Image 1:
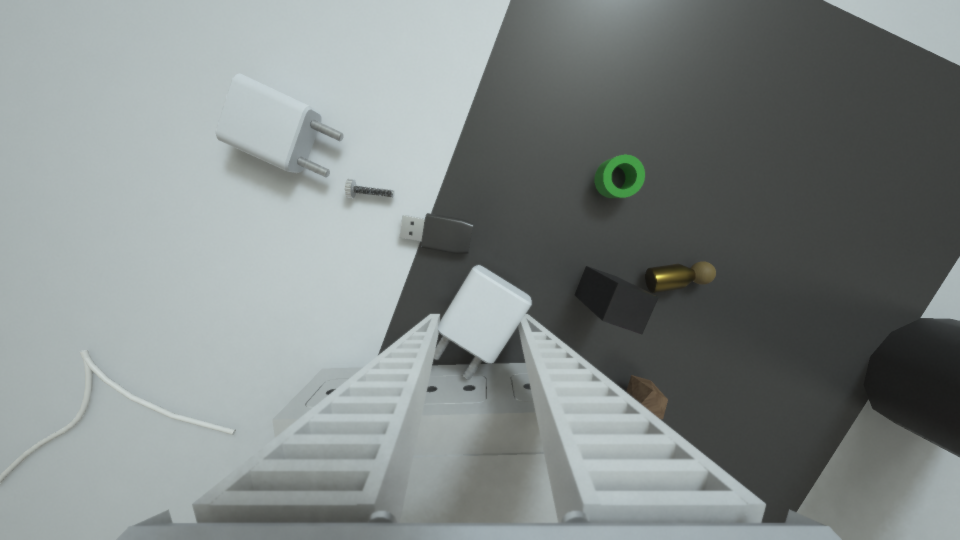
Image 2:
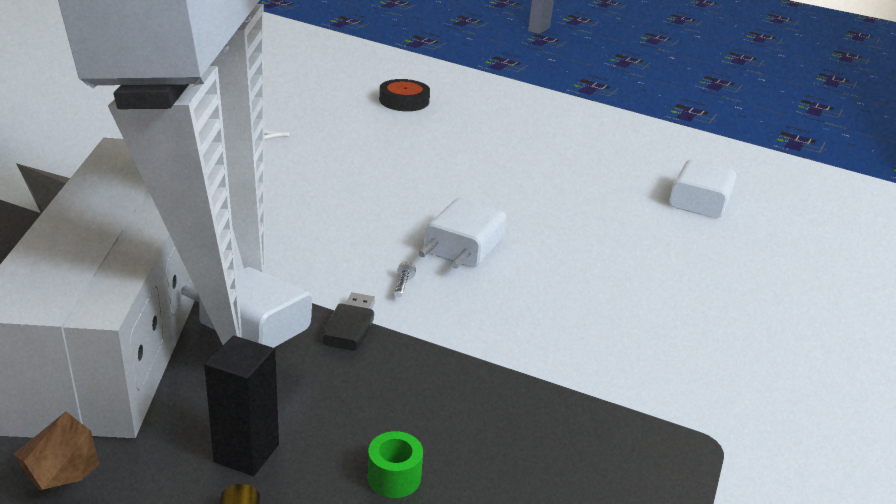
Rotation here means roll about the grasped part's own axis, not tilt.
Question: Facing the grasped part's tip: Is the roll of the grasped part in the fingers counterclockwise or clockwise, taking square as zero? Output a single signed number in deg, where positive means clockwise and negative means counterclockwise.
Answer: -8.7
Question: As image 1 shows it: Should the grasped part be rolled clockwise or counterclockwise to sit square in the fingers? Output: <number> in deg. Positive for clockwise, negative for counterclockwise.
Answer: -8.7
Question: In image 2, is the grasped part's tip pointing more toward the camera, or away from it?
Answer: Away
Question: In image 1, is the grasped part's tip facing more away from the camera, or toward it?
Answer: Away
